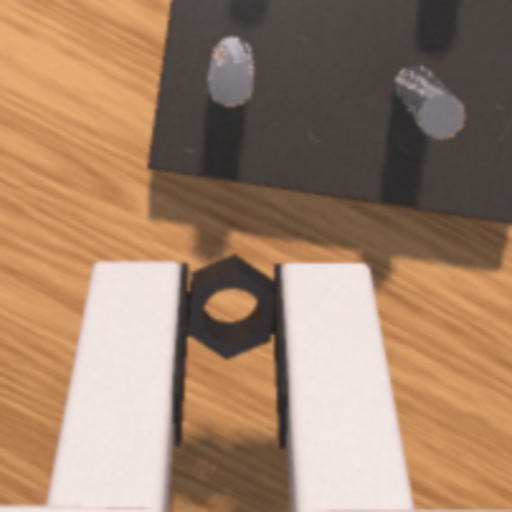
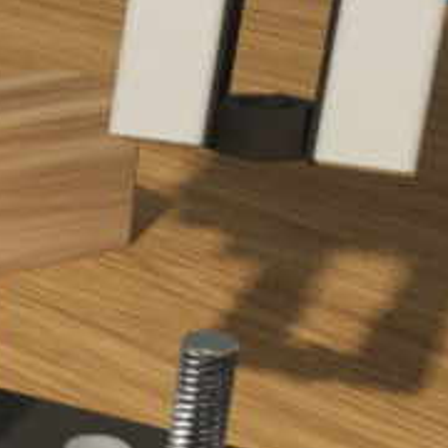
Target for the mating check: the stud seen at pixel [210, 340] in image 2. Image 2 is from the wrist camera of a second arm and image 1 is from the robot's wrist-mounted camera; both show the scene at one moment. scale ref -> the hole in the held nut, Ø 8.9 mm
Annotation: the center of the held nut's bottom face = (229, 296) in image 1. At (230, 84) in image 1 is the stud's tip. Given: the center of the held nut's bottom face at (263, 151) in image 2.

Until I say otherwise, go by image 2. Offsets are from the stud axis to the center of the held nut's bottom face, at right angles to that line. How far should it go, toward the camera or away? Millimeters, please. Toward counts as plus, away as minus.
+30.2 mm
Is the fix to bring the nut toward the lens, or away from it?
Toward the lens, 30.2 mm.
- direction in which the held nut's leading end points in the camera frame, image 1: [-0.04, -0.23, 0.97]
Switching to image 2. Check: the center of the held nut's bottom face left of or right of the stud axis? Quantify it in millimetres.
right, 3.8 mm
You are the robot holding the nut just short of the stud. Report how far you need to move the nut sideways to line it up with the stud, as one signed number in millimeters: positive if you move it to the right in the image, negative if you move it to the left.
-3.8 mm
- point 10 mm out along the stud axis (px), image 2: (219, 268)
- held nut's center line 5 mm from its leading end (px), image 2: (266, 115)
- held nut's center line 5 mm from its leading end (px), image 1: (231, 310)
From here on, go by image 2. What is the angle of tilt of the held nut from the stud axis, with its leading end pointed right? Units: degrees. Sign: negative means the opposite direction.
4
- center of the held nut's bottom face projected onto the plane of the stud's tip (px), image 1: (230, 253)
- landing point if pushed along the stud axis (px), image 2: (247, 268)
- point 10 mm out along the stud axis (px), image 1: (230, 97)
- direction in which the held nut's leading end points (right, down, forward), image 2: [0.00, 0.88, 0.47]
